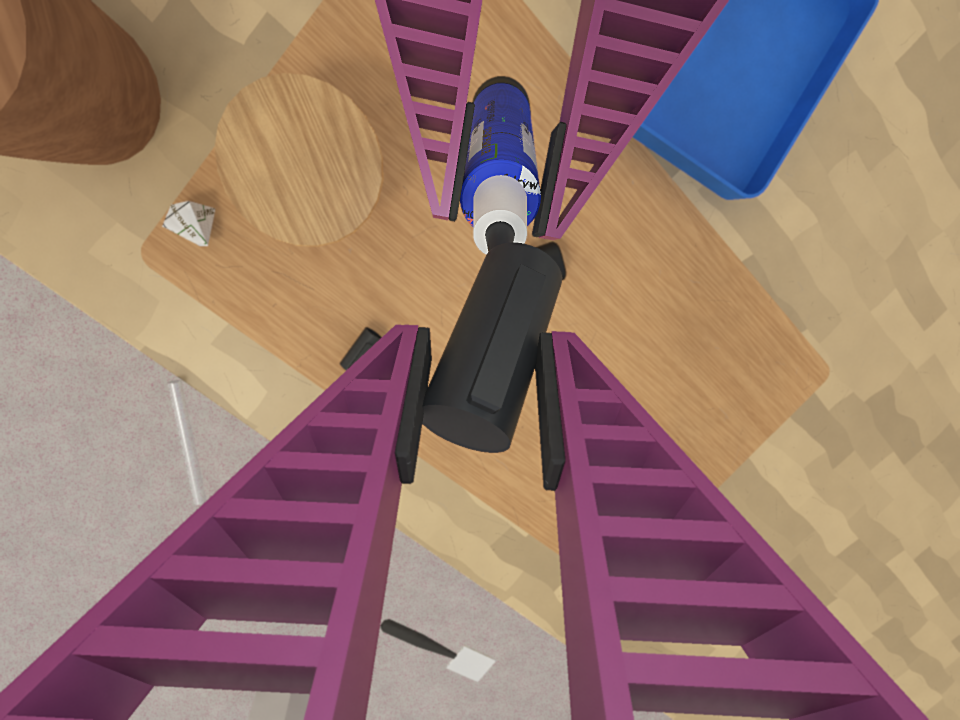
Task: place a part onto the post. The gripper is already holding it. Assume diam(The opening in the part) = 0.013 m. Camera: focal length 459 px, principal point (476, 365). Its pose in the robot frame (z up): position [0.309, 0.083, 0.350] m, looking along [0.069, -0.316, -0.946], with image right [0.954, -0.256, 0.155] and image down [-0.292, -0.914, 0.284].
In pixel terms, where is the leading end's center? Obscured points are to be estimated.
(522, 272)
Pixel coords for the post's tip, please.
(499, 261)
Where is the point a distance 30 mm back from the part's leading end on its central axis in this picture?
(470, 409)
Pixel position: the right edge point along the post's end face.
(509, 260)
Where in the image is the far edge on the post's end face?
(500, 269)
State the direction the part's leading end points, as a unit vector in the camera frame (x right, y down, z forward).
[0.32, -0.82, 0.48]
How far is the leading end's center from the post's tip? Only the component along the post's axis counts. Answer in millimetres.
3.7 mm
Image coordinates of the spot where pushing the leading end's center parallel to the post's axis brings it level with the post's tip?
(522, 261)
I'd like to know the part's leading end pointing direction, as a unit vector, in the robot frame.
[0.58, 0.52, -0.63]
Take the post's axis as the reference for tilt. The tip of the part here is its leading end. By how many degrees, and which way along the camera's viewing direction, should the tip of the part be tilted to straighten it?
12.3° away from the camera
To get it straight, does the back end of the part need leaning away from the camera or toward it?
Toward the camera
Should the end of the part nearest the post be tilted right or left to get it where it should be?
left
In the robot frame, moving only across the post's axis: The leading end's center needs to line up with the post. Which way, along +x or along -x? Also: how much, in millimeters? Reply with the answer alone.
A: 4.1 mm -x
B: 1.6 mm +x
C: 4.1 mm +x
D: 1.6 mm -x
A
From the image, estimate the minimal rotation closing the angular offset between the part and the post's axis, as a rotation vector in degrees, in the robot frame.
[-10, 18, 6]
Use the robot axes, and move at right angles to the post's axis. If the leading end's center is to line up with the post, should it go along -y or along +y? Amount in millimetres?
+y, 1.2 mm
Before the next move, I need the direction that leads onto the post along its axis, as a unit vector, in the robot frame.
[0.29, 0.43, -0.85]
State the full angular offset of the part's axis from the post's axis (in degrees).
21.3°
